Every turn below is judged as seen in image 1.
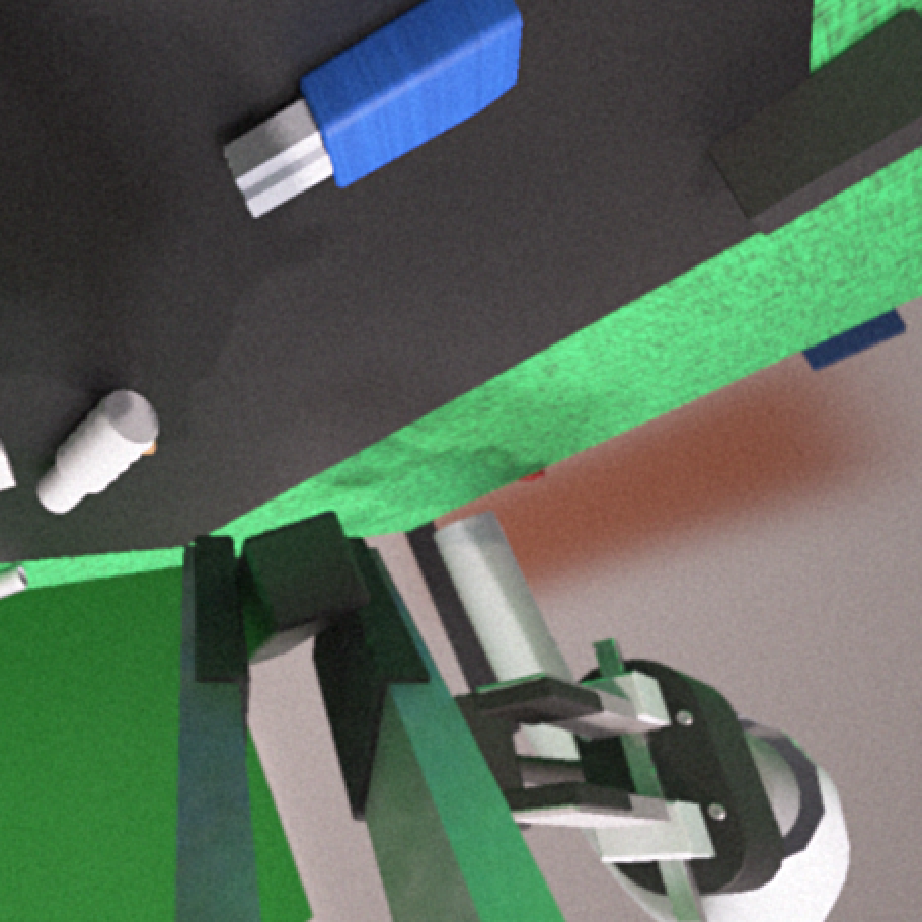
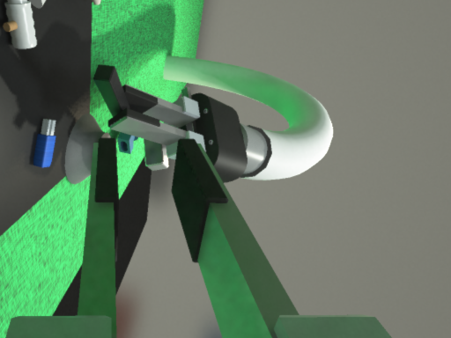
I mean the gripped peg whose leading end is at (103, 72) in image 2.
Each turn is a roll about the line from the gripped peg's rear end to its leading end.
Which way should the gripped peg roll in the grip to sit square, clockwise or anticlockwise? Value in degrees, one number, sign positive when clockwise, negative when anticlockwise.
+19
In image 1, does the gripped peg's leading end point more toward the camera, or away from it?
Away
